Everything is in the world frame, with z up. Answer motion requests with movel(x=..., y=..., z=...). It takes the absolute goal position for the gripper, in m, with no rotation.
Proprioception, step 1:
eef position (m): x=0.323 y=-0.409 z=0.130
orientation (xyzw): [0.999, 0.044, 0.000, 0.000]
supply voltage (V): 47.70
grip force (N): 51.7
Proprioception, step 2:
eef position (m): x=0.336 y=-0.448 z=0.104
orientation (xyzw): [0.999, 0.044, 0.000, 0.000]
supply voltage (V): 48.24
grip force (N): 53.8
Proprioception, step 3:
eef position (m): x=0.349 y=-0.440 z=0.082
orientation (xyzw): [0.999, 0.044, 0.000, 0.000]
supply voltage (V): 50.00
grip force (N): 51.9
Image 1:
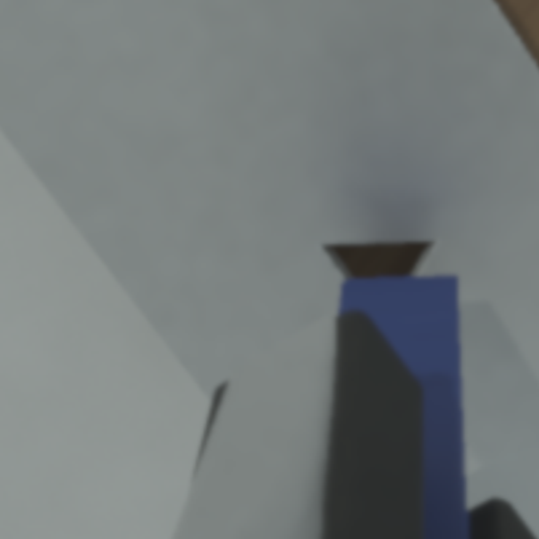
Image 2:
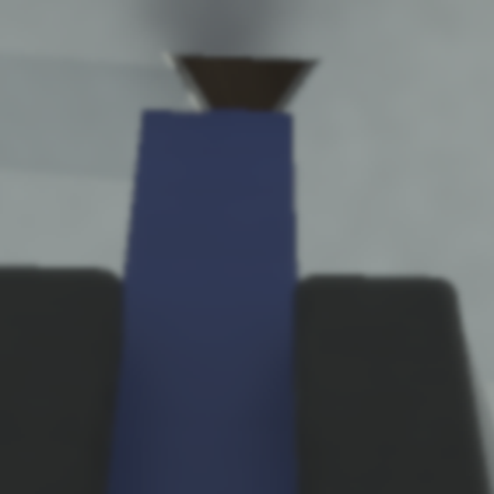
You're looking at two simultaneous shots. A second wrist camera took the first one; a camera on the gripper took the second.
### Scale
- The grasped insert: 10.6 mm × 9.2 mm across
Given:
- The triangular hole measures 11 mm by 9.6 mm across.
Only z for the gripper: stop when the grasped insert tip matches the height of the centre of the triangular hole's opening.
movel(x=0.349, y=-0.440, z=0.078)
